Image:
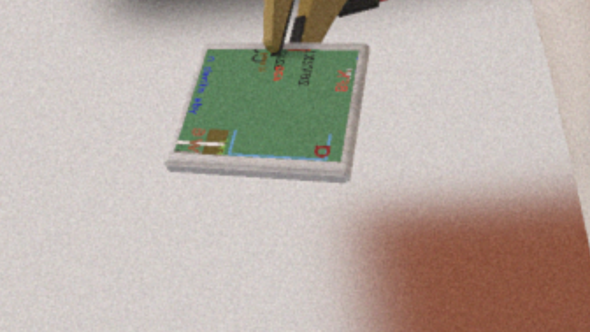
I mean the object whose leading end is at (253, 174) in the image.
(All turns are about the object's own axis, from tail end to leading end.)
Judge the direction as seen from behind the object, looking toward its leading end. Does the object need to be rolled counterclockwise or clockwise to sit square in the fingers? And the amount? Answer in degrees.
Clockwise, 19°
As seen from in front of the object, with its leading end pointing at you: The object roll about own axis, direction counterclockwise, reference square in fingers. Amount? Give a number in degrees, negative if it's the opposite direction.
-19
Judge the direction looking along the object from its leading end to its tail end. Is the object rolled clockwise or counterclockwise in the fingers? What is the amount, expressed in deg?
Clockwise, 19°
